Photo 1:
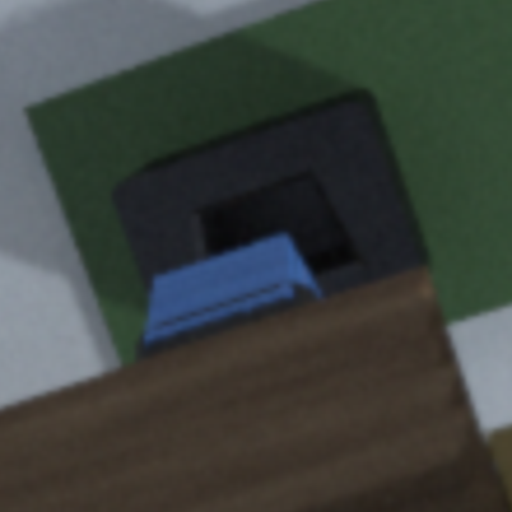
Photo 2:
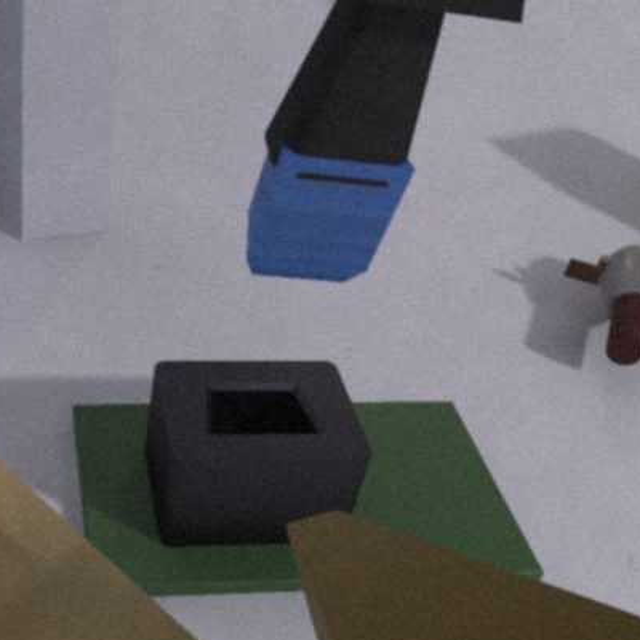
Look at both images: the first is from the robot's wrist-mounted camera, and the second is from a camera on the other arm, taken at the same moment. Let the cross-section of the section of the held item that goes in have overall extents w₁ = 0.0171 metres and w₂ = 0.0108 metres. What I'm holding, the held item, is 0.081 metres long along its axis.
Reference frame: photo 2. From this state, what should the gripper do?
Swing the held item's tail end 7° to the left and 8° further from the camera, pivoting on its leading end. Then guide it straight in.
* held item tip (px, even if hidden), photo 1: (238, 293)
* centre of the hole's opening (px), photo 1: (269, 242)
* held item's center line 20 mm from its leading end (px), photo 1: (238, 372)
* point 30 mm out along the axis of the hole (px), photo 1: (235, 299)
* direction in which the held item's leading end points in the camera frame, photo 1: [0.00, -0.38, 0.93]
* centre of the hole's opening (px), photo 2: (259, 407)
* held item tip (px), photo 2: (292, 258)
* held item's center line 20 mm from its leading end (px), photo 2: (341, 135)
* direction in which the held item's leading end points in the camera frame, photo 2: [-0.17, 0.59, 0.79]
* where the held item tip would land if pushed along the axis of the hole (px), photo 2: (259, 407)
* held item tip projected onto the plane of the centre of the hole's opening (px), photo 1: (269, 242)
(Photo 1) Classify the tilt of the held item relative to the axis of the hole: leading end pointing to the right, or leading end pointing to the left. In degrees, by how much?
7° left
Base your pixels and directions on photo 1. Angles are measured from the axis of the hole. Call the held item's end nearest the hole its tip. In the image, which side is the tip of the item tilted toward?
Left
